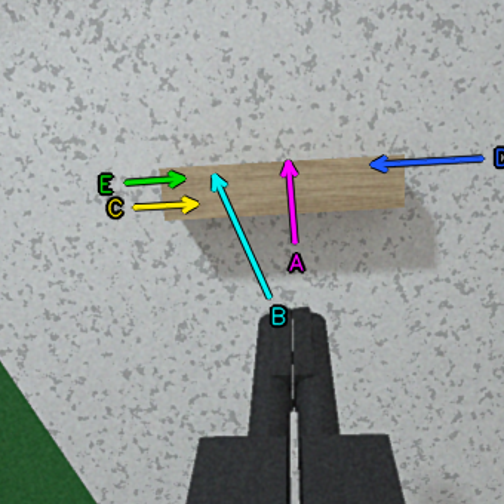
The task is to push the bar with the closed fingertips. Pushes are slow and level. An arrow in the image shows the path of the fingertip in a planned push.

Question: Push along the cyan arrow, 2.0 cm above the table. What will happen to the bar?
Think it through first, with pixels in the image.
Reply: The push goes from (269, 296) to (214, 176).
In the image, it goes mostly up.
The center of mass is at (283, 189).
The push's line passes left of the center of mass.
Pushing up, left of the center of mass, turns it clockwise.
Answer: It slides, and turns clockwise by about 25° (seen from above).
